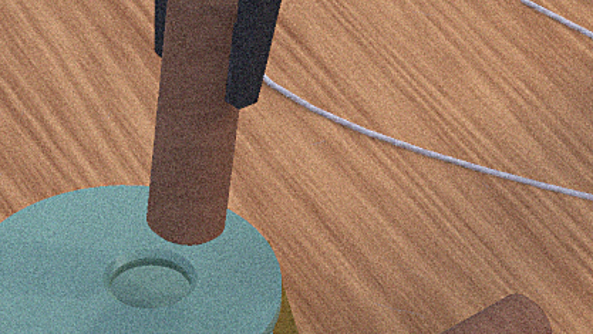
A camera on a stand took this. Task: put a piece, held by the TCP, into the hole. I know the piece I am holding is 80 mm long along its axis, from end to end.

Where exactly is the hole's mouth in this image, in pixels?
[150, 278]
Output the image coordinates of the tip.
[185, 226]
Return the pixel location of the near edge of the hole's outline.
[150, 304]
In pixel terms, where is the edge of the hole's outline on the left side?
[109, 278]
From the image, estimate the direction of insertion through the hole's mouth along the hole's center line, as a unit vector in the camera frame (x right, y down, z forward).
[-0.02, 0.76, 0.65]
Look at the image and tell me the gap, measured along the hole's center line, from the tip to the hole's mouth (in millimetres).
21.2
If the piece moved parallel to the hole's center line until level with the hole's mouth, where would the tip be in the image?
[185, 281]
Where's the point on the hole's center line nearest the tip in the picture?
[149, 223]
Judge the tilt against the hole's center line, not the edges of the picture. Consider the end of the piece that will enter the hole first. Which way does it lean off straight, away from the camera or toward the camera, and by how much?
Toward the camera, 3°
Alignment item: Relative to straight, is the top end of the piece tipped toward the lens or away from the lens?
The top end is tipped 3° away from the lens.
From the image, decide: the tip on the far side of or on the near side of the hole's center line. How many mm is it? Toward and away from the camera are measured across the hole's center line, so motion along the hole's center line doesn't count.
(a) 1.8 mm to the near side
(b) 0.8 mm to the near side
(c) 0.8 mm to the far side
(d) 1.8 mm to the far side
a
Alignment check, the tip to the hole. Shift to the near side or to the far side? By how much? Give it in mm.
1.8 mm to the far side
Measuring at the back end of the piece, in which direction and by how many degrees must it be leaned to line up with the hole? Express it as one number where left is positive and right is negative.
+6°
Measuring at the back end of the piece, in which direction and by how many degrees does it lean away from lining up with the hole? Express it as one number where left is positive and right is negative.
-6°
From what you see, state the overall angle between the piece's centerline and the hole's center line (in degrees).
7
